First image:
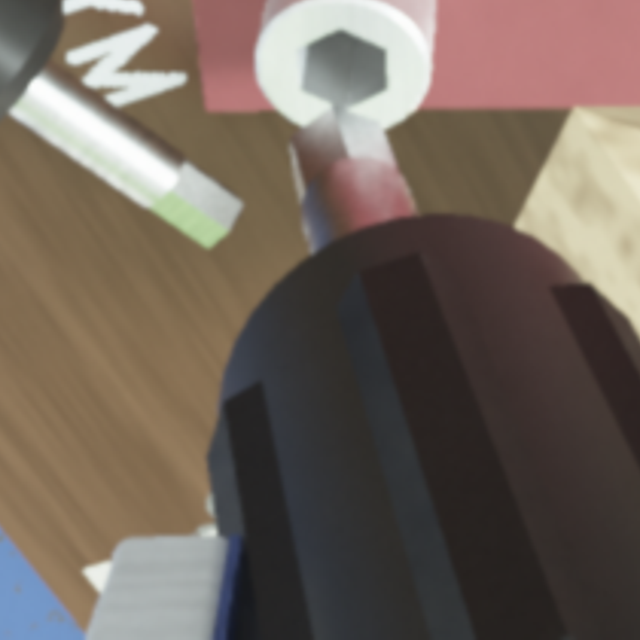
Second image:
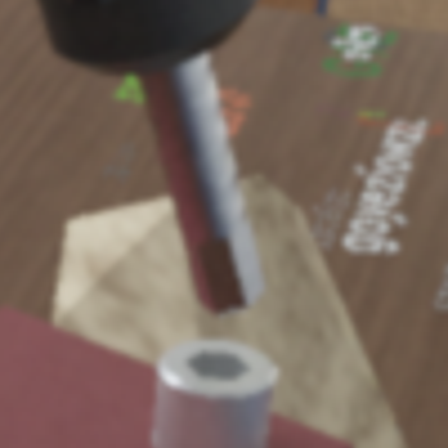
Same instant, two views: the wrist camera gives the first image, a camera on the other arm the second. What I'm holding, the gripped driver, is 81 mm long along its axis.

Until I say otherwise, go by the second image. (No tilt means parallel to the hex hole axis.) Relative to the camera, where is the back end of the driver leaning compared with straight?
Toward the camera
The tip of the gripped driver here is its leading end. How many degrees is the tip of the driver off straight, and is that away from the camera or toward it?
5°, away from the camera
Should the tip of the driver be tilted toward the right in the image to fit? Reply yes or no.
no
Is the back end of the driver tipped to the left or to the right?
left
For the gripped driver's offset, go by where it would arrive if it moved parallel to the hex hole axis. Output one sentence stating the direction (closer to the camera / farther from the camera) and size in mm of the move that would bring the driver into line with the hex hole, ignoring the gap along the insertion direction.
Move it 1.6 mm closer to the camera.
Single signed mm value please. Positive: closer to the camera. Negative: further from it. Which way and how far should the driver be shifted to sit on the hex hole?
1.6
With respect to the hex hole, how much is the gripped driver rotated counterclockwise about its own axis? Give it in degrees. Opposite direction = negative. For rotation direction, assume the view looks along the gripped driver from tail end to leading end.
2
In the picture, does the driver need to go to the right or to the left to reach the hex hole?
It needs to go to the left.
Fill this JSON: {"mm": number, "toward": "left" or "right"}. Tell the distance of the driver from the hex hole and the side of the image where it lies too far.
{"mm": 0.9, "toward": "right"}
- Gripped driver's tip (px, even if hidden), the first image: (336, 150)
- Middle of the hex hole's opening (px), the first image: (342, 69)
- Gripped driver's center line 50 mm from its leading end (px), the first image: (467, 537)
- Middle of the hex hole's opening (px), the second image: (217, 365)
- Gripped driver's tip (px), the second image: (232, 300)
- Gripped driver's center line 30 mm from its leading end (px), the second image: (170, 59)
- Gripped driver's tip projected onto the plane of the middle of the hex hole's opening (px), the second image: (225, 360)
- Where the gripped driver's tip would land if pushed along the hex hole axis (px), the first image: (344, 88)
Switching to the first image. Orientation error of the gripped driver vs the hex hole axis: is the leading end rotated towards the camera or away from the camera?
Away
